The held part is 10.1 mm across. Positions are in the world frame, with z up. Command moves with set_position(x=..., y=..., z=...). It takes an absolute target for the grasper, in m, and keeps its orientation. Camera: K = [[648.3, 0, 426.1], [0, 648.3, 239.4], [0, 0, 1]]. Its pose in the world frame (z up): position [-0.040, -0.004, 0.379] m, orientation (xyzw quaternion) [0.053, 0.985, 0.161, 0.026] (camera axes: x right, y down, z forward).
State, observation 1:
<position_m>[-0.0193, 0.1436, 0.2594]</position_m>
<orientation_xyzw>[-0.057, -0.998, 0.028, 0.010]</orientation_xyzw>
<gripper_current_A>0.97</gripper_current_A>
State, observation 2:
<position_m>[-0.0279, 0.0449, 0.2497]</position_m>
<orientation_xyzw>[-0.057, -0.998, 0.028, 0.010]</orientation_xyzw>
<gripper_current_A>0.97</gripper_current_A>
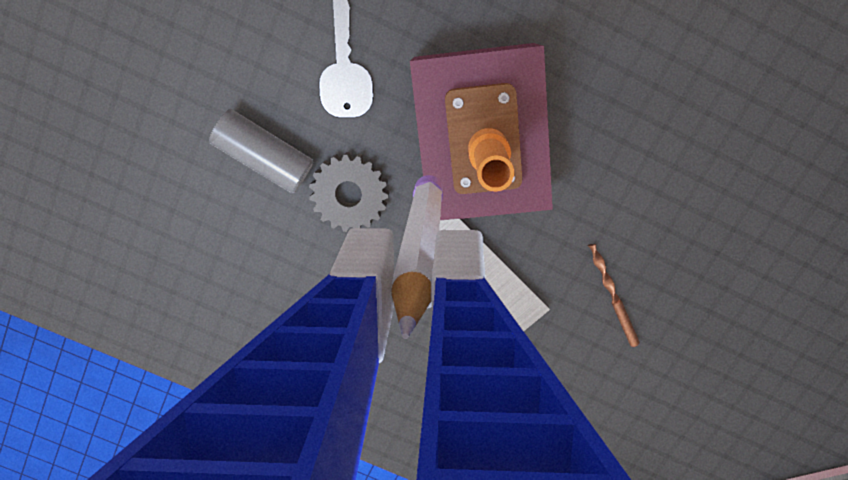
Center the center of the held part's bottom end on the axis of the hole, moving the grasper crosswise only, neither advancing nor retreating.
set_position(x=-0.0522, y=0.0439, z=0.2497)
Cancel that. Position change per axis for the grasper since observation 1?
[-0.0086, -0.0987, -0.0097]
